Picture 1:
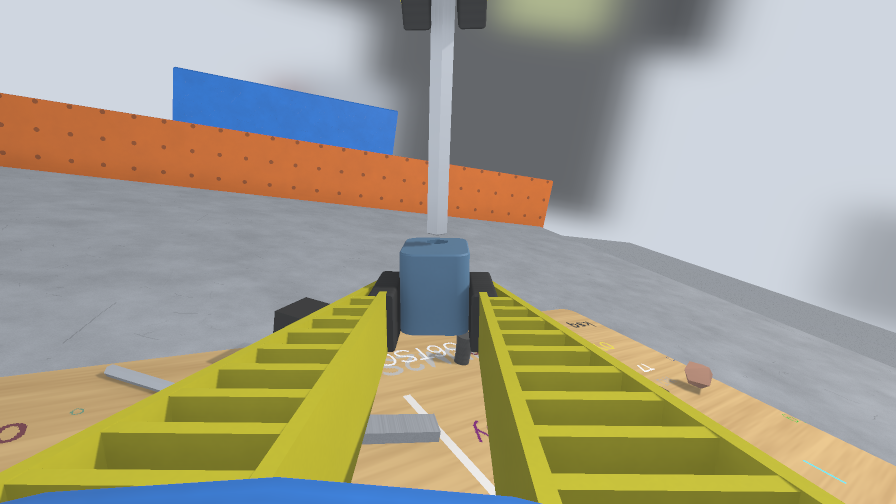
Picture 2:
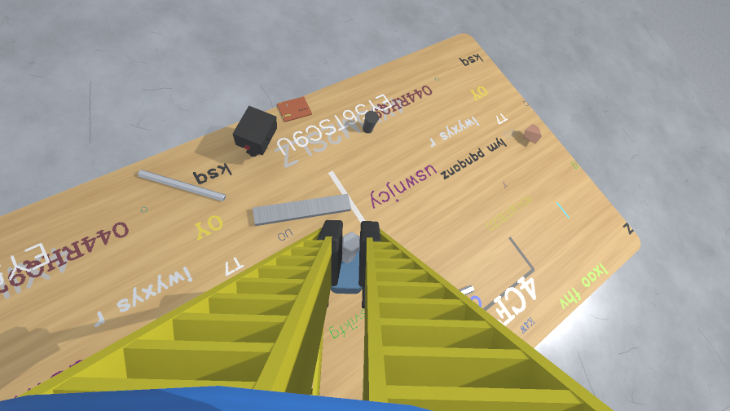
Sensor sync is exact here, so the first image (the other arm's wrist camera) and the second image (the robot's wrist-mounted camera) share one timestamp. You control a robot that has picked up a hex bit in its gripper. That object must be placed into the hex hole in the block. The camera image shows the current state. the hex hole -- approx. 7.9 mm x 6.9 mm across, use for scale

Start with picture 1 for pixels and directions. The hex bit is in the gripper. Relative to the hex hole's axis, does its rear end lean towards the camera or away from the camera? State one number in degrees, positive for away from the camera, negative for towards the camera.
-9.0
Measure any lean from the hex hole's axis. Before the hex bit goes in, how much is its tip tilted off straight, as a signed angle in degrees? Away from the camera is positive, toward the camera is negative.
+9.0°
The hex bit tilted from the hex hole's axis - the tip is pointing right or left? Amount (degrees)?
1.5° left
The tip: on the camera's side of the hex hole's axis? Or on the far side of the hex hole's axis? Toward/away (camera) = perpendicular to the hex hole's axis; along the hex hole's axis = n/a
camera's side
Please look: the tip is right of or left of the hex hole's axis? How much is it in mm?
0 mm
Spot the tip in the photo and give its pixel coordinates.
(436, 232)
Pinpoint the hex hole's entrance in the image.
(437, 241)
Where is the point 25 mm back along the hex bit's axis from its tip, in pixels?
(439, 153)
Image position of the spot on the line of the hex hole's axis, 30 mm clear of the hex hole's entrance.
(437, 147)
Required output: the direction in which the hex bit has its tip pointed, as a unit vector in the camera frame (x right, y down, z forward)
[-0.04, 0.93, 0.36]
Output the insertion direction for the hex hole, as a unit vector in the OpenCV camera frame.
[-0.01, 0.98, 0.22]
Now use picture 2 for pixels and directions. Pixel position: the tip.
(347, 257)
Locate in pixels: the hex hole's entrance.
(347, 254)
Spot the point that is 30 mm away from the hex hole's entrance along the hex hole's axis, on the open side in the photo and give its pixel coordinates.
(347, 240)
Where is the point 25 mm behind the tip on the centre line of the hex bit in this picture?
(348, 253)
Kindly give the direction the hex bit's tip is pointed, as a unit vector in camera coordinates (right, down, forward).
[-0.07, 0.21, 0.97]
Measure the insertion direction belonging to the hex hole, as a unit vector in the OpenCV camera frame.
[-0.04, 0.37, 0.93]
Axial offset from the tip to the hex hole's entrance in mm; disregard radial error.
4 mm
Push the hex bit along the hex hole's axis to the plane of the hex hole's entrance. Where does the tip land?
(347, 258)
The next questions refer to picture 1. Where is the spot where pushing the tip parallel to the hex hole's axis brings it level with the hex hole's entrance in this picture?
(436, 243)
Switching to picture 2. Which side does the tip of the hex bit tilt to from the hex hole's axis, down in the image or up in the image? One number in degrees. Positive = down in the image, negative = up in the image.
-9.0
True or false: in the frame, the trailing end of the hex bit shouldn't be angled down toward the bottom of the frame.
True
